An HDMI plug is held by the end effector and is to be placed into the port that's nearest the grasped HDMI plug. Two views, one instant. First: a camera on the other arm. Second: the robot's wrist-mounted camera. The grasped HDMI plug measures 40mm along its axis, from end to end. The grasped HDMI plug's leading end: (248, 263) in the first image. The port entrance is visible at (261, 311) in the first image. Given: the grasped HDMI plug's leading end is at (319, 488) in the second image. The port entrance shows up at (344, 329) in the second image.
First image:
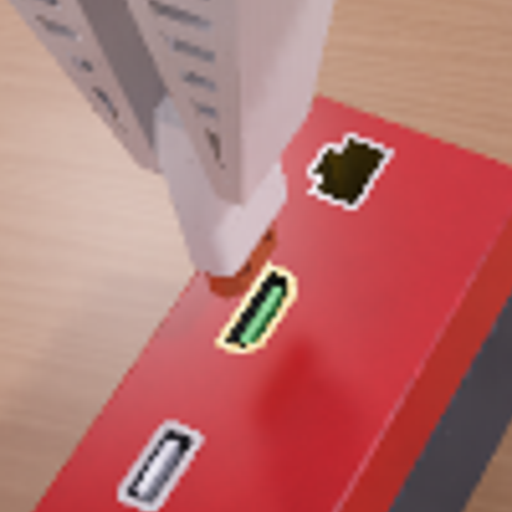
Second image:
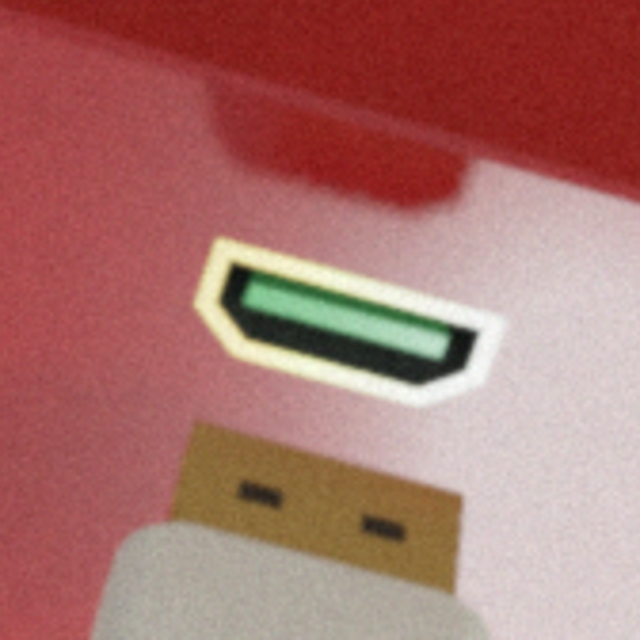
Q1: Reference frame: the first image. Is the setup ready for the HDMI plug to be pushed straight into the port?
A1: Yes. It's lined up and straight, so push it straight in.
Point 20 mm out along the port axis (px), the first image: (241, 235)
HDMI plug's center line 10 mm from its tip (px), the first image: (238, 224)
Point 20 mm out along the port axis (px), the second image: (303, 589)
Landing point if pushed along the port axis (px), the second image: (344, 329)
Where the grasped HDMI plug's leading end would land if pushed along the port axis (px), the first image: (261, 311)
